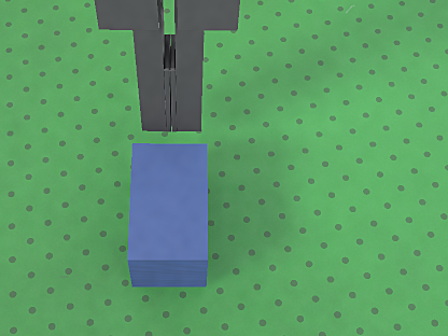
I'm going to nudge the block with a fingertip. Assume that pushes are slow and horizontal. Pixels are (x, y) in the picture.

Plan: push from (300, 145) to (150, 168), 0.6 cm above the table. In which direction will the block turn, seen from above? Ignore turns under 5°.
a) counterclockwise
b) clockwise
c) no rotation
a
